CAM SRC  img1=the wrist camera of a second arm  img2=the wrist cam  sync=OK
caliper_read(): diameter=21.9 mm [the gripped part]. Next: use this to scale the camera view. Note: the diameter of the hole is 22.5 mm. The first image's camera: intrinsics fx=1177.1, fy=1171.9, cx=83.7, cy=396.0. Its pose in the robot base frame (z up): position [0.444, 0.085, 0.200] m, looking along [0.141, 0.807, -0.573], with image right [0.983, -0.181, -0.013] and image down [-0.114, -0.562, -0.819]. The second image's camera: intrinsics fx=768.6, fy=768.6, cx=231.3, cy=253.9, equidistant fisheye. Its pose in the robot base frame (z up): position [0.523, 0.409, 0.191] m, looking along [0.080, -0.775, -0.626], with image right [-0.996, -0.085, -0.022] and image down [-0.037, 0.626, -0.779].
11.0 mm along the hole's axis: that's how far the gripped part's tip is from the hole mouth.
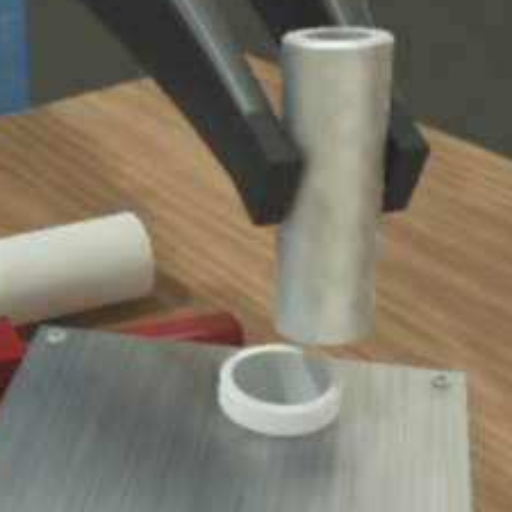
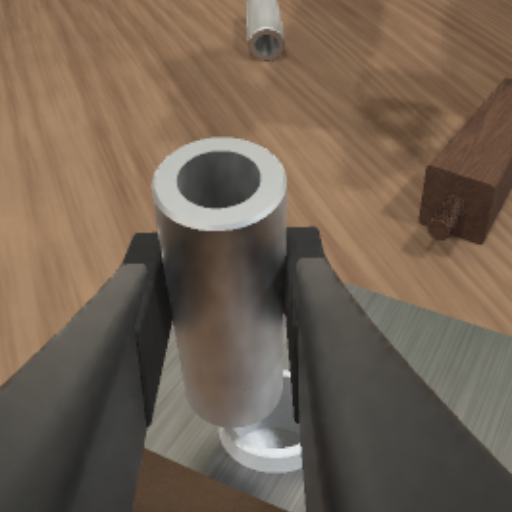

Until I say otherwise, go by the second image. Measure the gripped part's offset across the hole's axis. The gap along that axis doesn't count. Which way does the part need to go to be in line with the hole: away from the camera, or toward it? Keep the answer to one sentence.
It needs to go away from the camera.

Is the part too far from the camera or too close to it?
Too close to the camera, by 1.6 mm.

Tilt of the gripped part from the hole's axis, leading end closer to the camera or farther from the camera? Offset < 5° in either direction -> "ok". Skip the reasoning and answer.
Farther

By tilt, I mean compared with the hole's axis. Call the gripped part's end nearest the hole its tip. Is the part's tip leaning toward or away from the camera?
It's leaning away from the camera.

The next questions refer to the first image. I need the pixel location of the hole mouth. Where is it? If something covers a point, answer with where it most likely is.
(281, 376)

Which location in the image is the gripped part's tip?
(322, 325)

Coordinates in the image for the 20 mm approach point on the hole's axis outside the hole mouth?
(288, 300)

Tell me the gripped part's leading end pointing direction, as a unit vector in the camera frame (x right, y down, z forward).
[0.04, 0.90, 0.42]

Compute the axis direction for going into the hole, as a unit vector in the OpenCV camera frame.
[0.01, 0.82, 0.57]

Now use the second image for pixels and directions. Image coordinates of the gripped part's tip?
(233, 385)

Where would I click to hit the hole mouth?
(275, 410)

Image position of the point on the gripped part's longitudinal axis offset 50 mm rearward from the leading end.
(222, 232)

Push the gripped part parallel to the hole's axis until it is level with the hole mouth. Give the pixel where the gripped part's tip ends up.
(234, 415)

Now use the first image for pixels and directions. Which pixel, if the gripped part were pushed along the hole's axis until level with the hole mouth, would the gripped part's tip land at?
(317, 366)

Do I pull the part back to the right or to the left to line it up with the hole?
left
